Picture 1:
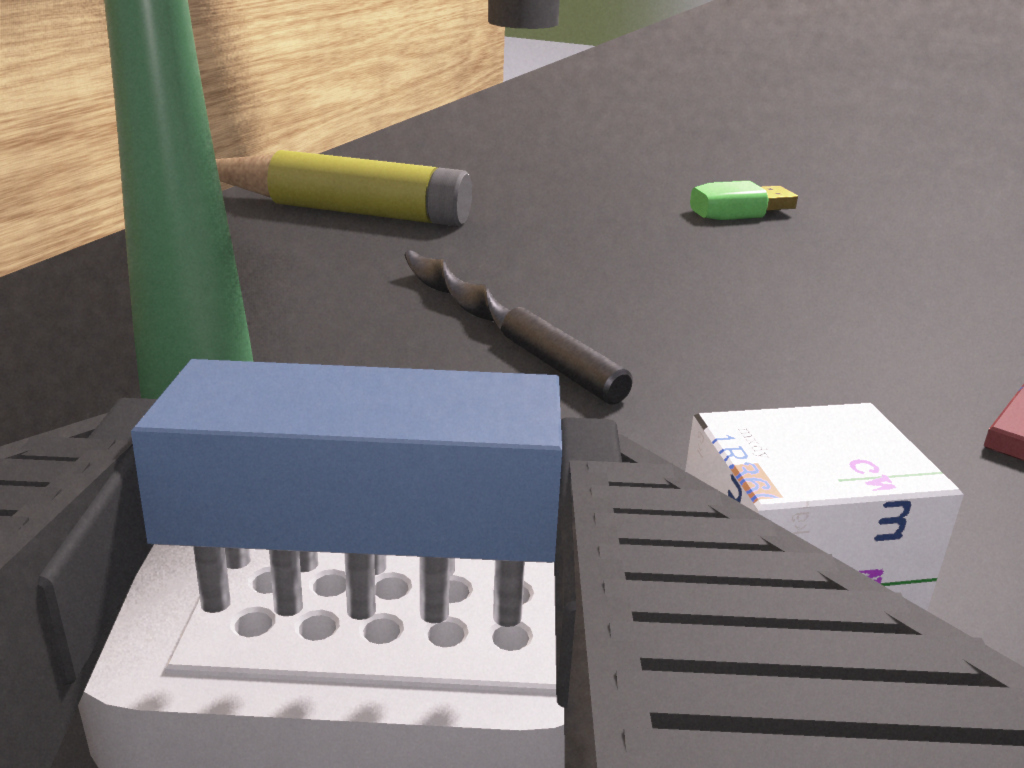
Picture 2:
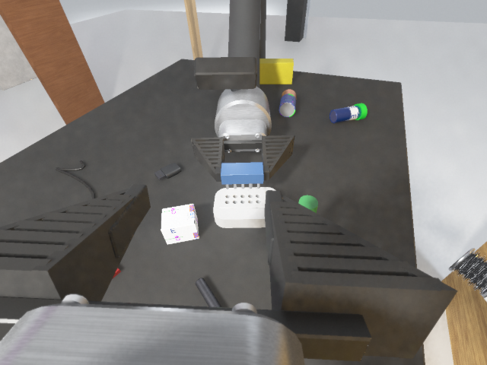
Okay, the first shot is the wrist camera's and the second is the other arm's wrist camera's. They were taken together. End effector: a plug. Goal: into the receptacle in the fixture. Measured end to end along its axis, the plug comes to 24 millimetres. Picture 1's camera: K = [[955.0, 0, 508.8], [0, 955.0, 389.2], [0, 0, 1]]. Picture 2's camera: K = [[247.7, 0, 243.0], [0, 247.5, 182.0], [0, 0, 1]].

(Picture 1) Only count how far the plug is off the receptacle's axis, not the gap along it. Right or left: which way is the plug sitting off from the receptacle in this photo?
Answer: left
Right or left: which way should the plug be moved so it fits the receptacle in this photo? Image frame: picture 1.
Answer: right
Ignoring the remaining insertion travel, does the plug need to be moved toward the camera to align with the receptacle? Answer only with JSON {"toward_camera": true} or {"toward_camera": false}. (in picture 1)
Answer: {"toward_camera": false}
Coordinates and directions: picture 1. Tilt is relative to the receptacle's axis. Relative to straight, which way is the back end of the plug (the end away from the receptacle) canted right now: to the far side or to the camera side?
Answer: Far side
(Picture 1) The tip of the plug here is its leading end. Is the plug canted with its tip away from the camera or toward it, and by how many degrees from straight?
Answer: Tip toward the camera, 3°
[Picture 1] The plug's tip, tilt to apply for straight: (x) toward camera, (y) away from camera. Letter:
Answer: y
